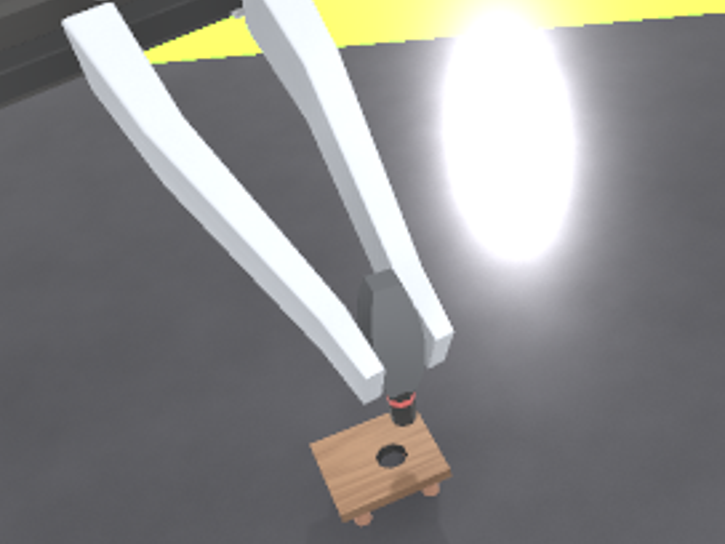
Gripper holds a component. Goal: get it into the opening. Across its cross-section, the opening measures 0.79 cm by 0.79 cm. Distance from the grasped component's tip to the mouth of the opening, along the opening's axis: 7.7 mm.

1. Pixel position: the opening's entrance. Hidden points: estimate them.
(391, 455)
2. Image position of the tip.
(403, 417)
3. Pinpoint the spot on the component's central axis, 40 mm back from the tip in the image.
(386, 307)
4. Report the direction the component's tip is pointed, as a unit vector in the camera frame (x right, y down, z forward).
[0.01, 0.66, 0.75]
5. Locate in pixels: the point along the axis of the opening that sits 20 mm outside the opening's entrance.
(377, 407)
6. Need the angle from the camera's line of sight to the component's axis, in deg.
42°
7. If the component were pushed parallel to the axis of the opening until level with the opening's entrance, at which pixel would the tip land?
(408, 435)
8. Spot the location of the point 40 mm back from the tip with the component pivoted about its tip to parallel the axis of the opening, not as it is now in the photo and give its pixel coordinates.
(375, 308)
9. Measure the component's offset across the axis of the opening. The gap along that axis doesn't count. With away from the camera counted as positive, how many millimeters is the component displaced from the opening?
5.6 mm
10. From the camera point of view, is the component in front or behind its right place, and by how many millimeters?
Behind, 5.6 mm
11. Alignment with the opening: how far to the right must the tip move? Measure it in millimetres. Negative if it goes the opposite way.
-6.1
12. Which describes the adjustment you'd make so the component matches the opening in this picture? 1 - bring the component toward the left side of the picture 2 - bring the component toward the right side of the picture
1
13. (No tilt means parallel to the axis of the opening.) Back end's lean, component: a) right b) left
a
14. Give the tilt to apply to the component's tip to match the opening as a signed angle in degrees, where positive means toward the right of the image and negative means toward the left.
+4°
